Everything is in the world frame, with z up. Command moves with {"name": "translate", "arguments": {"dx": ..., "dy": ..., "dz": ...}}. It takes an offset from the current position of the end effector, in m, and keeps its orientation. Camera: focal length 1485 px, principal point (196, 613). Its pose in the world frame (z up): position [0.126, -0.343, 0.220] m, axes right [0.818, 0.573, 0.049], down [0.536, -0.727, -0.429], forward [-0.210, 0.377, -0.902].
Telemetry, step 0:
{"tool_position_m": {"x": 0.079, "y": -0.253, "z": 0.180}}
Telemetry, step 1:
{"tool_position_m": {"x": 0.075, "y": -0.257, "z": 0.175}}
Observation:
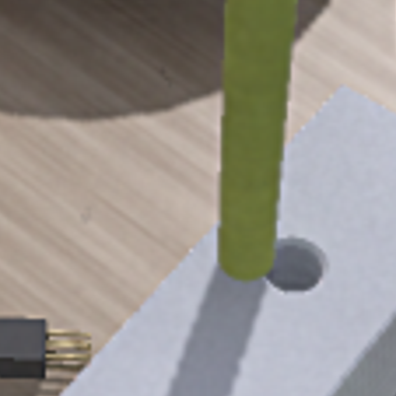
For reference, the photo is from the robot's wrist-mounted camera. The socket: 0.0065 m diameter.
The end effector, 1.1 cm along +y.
{"name": "translate", "arguments": {"dx": 0.000, "dy": 0.011, "dz": 0.000}}

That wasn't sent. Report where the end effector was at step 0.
{"x": 0.079, "y": -0.253, "z": 0.180}

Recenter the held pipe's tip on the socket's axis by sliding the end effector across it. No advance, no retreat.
{"name": "translate", "arguments": {"dx": 0.004, "dy": 0.003, "dz": 0.000}}
